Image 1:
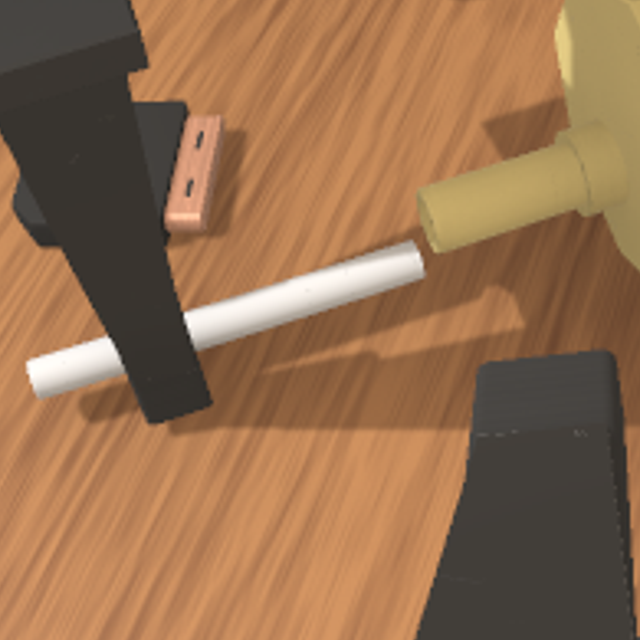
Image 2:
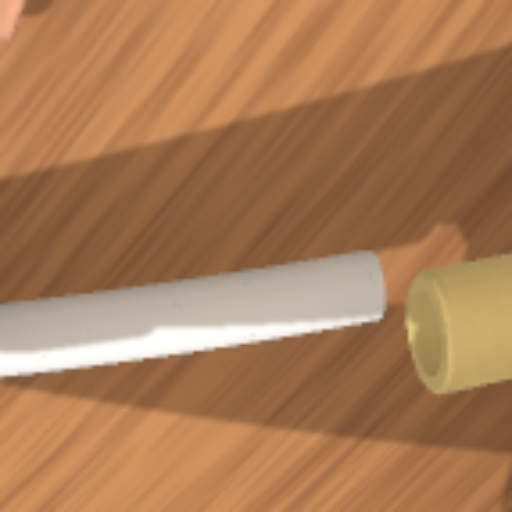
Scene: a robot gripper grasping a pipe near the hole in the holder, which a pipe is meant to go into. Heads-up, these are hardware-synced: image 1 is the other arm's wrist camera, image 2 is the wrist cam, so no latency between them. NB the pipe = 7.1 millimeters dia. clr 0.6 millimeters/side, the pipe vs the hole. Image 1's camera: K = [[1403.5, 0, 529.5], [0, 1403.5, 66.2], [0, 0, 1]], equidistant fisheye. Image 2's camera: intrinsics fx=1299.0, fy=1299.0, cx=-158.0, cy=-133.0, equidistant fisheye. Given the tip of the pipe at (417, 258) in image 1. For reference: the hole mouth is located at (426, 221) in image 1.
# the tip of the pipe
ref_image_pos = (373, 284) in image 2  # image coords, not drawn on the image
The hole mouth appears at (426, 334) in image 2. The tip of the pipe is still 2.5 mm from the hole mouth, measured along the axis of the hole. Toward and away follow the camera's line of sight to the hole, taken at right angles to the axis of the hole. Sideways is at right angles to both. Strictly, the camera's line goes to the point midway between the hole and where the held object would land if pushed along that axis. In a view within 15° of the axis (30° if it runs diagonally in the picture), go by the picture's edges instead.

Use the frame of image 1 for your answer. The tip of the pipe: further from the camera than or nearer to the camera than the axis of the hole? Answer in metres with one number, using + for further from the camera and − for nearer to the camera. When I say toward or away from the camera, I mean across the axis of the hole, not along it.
0.0067

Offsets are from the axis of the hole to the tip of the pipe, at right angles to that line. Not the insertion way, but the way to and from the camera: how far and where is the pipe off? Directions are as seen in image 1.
6.7 mm too far from the camera

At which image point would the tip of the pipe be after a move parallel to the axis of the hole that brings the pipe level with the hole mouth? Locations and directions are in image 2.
(396, 280)

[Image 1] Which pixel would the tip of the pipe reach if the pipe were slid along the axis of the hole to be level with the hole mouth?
(430, 254)

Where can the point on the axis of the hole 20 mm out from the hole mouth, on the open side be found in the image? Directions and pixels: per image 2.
(223, 371)

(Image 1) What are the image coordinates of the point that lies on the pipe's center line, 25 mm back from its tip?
(284, 302)

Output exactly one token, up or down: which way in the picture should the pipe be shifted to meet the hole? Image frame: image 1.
up

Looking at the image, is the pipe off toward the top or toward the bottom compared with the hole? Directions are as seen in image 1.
It's off toward the bottom of the image.

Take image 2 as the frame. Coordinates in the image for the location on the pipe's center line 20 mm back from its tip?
(178, 317)

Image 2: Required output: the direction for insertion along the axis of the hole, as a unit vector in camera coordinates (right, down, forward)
[0.99, -0.12, -0.06]

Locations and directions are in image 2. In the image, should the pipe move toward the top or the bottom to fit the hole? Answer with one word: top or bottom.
bottom

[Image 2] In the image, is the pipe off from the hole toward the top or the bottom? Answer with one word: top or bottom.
top
